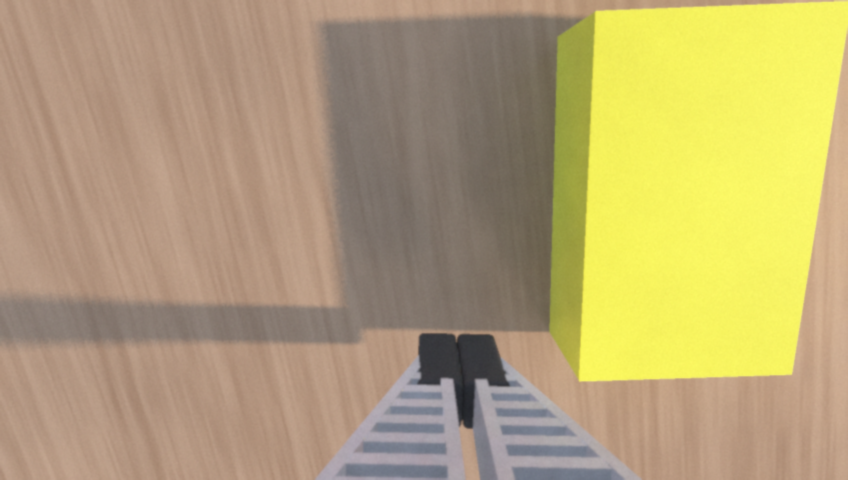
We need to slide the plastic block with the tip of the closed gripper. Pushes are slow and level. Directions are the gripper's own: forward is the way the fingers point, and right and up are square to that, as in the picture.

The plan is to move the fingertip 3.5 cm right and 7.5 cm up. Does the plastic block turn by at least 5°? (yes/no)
yes
